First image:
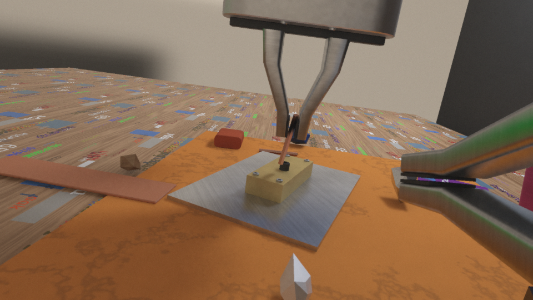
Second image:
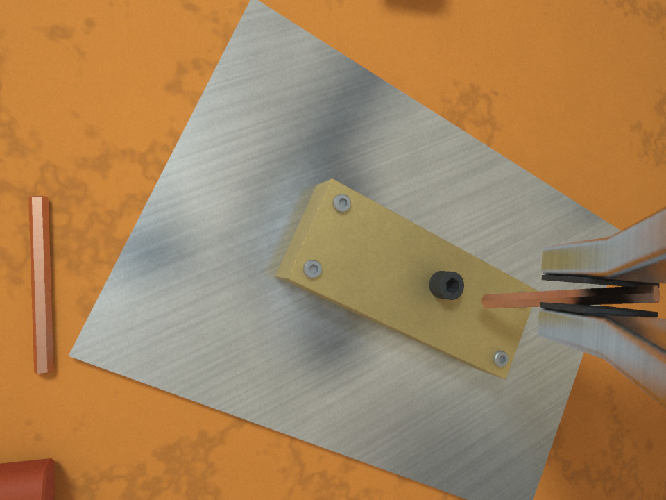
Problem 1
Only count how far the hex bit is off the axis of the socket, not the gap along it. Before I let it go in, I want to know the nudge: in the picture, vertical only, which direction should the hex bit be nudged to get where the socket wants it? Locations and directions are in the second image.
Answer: Up

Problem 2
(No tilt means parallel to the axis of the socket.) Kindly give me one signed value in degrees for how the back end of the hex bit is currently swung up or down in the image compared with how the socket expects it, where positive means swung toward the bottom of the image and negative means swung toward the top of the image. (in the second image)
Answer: -8.8°

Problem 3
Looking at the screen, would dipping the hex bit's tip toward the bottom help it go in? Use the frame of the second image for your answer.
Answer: No

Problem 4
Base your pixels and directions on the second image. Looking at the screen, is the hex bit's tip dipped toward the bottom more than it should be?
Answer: Yes

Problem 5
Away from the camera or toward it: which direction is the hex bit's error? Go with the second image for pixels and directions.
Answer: Away from the camera.

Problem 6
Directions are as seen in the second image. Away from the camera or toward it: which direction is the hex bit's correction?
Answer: Toward the camera.

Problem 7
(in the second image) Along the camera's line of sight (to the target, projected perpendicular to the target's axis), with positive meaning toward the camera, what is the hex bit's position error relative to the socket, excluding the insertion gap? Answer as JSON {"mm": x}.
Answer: {"mm": -11.1}

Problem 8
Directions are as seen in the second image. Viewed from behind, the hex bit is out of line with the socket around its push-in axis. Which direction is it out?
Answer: Counterclockwise

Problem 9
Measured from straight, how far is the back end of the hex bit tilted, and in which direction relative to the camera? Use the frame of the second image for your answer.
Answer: 16.9°, away from the camera
